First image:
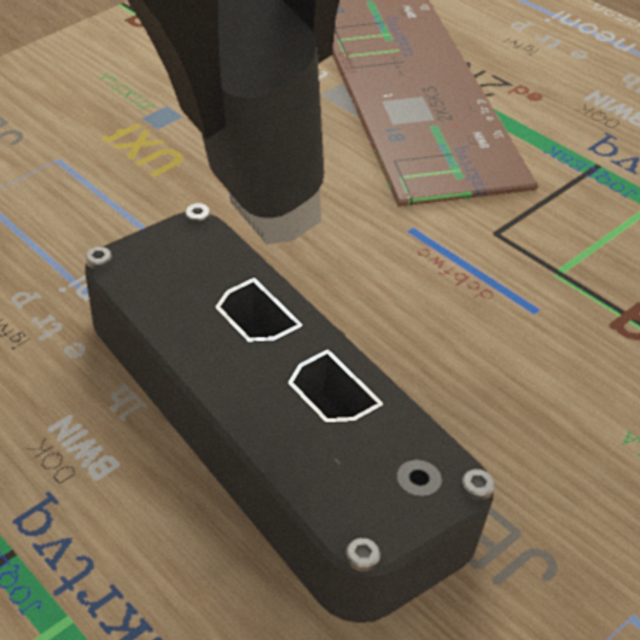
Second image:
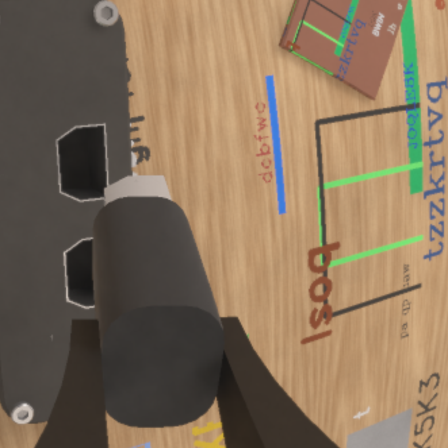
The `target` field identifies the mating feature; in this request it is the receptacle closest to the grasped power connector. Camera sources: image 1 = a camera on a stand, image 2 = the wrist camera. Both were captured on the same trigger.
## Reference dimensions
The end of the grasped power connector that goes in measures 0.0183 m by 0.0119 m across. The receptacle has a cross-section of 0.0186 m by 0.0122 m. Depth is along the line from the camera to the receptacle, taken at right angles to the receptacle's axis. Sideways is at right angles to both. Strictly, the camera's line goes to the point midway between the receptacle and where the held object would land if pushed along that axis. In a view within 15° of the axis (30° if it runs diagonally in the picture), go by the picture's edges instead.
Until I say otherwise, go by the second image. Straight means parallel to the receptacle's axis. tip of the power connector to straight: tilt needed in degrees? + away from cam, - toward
-7°

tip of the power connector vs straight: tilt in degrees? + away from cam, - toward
+7°

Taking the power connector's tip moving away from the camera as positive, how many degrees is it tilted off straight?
7°

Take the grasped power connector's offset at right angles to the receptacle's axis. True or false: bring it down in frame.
False

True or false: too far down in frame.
True

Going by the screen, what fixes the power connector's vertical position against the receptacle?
Bring it higher

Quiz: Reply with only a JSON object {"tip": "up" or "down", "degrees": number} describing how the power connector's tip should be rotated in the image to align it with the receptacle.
{"tip": "down", "degrees": 19}

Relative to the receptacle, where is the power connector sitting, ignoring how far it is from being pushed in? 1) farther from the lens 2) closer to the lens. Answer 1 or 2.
1
